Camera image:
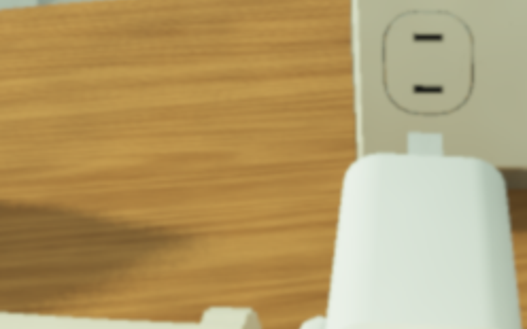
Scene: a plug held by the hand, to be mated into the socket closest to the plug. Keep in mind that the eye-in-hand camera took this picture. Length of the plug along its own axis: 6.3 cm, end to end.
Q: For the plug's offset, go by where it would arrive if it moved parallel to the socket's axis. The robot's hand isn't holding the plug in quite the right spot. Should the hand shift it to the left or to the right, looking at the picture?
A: It should shift it to the left.
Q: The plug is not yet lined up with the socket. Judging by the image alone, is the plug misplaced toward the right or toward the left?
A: Toward the right
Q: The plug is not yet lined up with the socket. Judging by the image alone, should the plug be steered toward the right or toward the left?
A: Toward the left
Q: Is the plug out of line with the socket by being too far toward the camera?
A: No
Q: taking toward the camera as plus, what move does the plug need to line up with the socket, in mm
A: +3.5 mm
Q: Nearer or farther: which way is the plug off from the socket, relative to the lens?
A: Farther
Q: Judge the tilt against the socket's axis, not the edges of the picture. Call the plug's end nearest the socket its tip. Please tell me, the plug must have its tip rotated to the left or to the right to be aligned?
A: To the right.
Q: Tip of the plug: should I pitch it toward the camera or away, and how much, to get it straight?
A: Away, 5°
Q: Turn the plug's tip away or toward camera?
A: away
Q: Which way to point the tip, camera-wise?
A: Away from the camera.
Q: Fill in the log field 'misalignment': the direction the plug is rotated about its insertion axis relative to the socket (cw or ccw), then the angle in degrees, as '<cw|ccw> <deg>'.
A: cw 4
